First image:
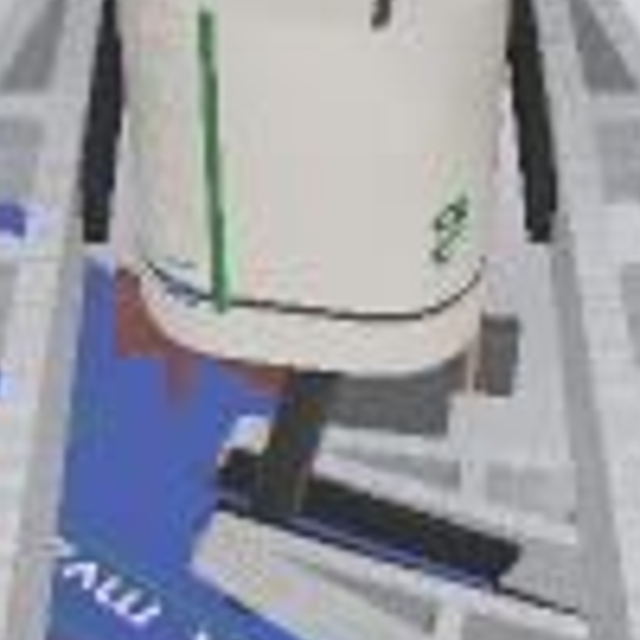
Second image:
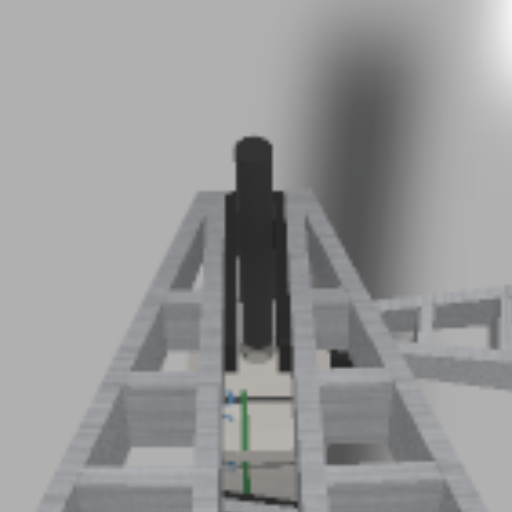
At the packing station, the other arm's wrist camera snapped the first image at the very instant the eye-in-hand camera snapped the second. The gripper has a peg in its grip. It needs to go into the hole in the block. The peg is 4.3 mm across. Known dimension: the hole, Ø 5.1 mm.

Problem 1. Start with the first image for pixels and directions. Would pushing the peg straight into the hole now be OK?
Not yet. Swing the peg's rear end 10° right and 2° closer to the camera, pivoting on its leading end. Move the peg 2.8 mm left and 0.6 mm farther from the camera. Then slide it straight in.
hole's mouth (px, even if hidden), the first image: [278, 276]
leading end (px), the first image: [317, 360]
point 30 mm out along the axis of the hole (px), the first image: [284, 509]
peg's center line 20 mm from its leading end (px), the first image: [276, 500]
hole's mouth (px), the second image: [257, 345]
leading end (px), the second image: [257, 336]
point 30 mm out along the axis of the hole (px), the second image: [255, 241]
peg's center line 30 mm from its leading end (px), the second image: [254, 185]
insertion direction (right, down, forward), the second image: [0.00, 0.67, 0.74]
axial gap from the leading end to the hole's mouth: 9.1 mm
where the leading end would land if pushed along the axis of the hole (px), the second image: [258, 364]
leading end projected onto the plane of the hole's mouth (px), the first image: [316, 282]
